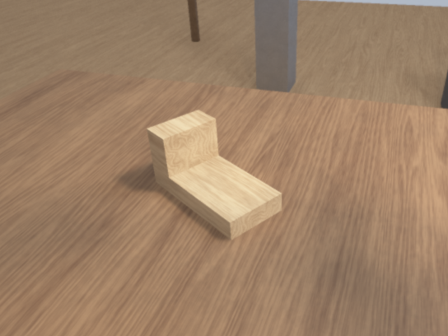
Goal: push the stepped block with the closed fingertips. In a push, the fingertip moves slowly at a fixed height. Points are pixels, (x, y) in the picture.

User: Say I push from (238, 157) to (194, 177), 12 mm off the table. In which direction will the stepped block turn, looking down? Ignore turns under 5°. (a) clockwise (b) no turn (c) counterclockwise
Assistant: c
